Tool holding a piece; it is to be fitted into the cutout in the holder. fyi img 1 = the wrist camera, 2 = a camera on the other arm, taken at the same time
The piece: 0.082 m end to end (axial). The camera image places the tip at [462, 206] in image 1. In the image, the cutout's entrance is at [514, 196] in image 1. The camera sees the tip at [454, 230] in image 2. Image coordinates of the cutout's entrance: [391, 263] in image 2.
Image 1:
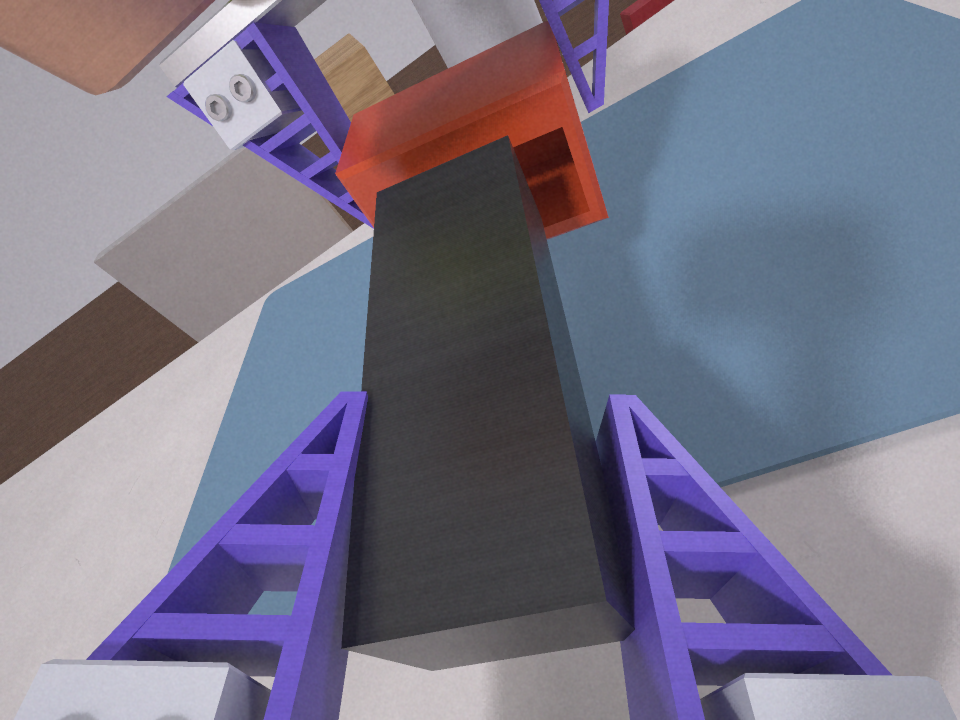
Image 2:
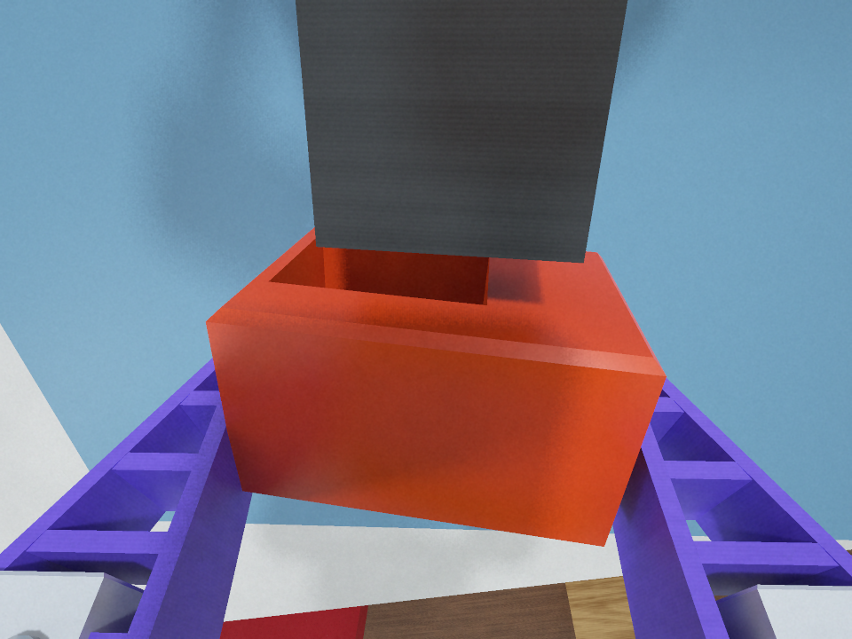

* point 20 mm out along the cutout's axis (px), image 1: [519, 252]
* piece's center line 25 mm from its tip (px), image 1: [469, 289]
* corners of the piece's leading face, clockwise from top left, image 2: [316, 246], [366, 208], [561, 217], [583, 263]
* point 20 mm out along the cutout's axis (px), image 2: [394, 118]
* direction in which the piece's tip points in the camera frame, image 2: [-0.02, 0.91, 0.42]
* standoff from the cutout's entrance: 0.0083 m
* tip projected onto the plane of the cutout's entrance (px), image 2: [449, 290]
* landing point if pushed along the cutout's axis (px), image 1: [462, 184]
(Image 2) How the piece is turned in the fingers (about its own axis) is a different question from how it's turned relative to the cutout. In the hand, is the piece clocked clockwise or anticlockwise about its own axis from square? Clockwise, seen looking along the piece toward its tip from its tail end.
anticlockwise
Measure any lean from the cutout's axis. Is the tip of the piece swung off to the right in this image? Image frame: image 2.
Yes.
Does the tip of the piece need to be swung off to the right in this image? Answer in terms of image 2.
No.
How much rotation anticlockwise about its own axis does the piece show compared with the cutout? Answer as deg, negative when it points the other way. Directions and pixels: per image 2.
-1
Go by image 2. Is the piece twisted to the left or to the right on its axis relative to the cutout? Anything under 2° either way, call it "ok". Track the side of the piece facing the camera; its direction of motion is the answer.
ok
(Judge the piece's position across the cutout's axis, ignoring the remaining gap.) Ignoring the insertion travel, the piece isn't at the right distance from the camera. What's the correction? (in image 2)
Move it farther from the camera.
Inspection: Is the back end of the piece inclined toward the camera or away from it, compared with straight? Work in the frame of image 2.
The back end is inclined 4° away from the camera.
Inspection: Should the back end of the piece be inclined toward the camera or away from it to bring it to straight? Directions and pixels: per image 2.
The back end should be inclined 4° toward the camera.
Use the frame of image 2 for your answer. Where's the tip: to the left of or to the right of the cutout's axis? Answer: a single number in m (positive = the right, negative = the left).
0.0083
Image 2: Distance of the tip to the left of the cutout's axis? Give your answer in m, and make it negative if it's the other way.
-0.0083
